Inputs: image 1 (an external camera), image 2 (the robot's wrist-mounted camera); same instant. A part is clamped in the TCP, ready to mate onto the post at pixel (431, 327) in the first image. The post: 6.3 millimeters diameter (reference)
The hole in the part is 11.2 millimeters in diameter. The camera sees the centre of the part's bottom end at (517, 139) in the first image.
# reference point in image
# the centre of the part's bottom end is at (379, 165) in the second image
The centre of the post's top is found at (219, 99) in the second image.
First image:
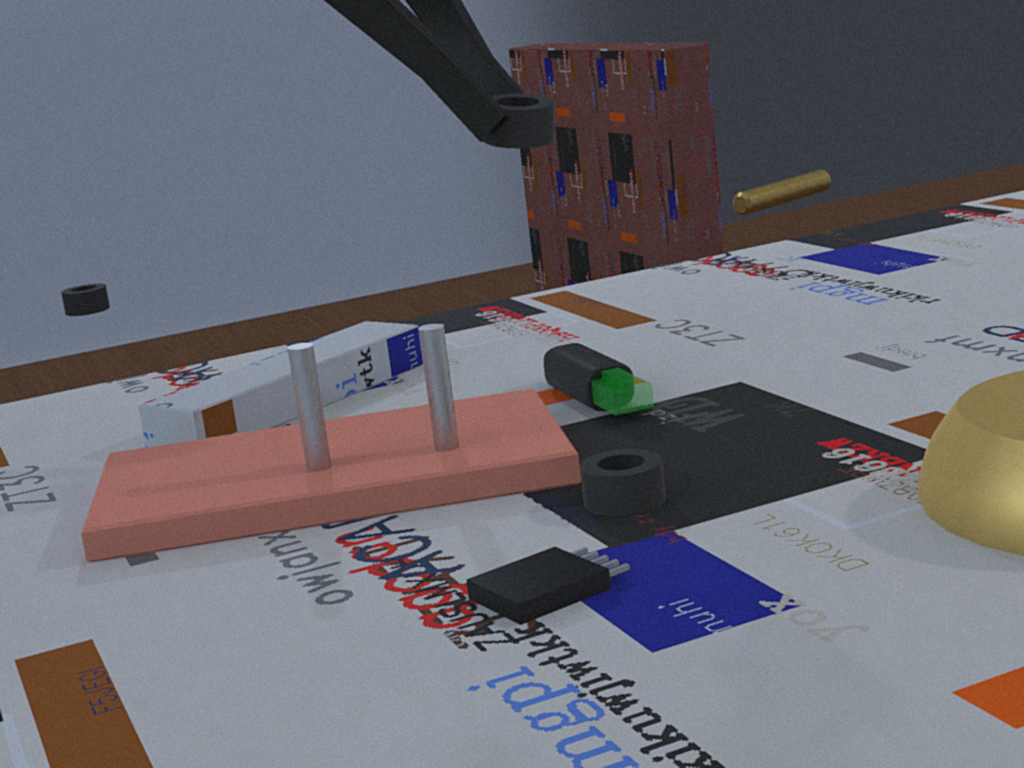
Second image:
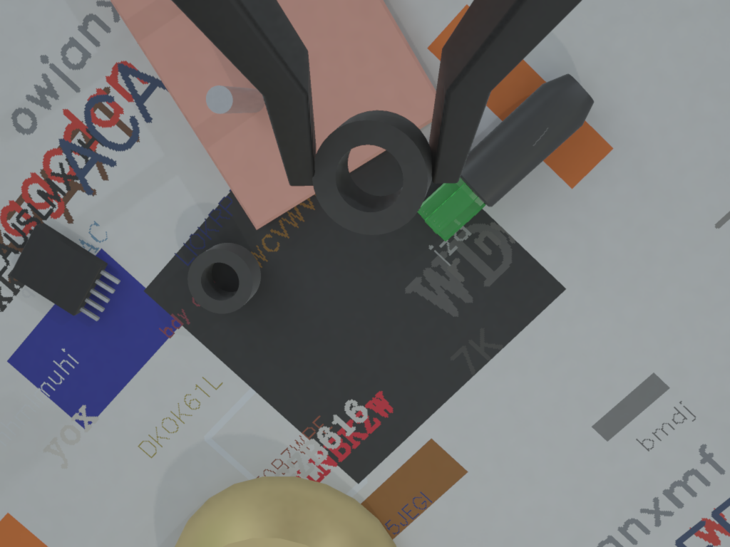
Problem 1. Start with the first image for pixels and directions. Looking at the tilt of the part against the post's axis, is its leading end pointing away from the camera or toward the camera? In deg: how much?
away, 8°
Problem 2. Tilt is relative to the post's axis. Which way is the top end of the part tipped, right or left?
It's tipped right.
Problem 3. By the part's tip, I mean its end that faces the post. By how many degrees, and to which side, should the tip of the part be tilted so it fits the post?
6° to the right
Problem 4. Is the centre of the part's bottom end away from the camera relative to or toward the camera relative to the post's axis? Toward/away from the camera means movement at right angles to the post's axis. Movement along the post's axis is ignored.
away
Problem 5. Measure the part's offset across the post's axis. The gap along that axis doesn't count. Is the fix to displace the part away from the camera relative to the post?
No
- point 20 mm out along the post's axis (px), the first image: (420, 247)
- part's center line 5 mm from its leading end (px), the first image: (517, 120)
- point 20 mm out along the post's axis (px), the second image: (190, 98)
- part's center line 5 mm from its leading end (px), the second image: (374, 171)
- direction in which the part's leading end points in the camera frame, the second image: [0.18, -0.37, 0.91]
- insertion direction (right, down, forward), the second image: [0.10, -0.22, 0.97]
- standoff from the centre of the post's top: 39.6 mm
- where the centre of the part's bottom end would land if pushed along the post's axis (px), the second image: (394, 151)
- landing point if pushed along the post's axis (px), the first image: (534, 287)
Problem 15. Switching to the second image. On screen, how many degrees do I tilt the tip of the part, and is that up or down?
9°, down
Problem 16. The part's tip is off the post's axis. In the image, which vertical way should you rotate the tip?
Down
